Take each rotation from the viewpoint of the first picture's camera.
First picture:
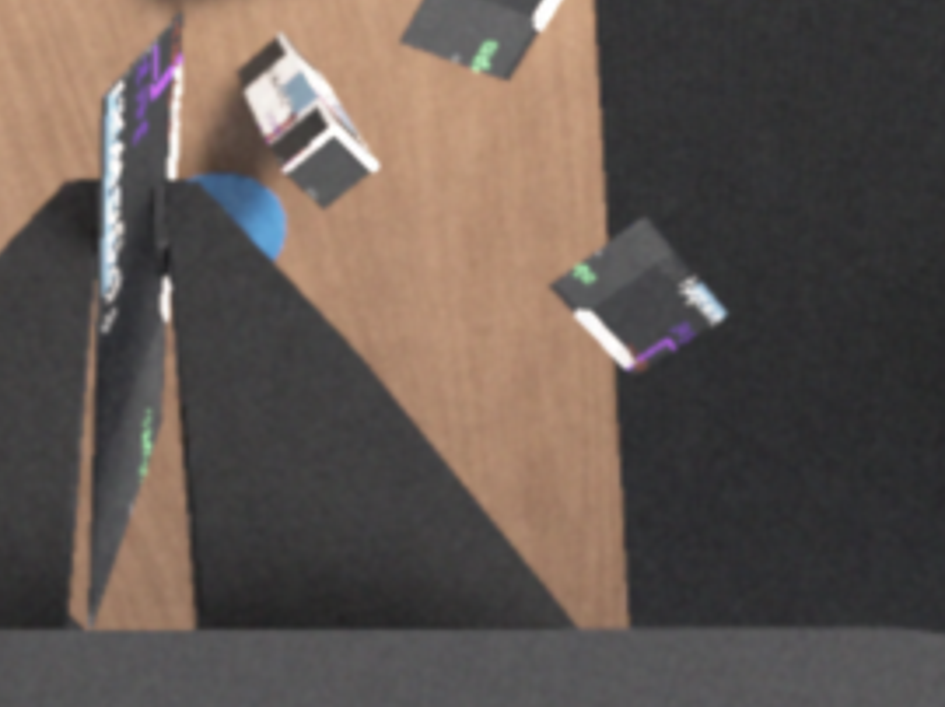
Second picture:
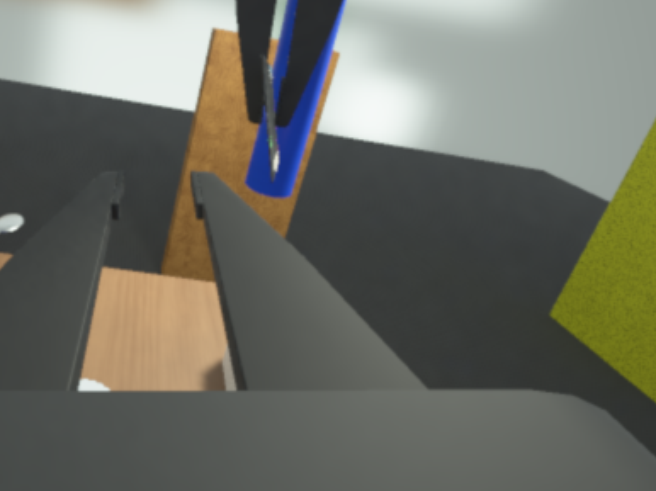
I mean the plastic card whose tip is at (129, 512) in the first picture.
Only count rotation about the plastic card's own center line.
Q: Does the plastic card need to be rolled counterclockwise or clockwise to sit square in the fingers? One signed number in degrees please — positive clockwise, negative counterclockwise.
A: -13.0

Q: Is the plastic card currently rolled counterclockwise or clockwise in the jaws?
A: clockwise
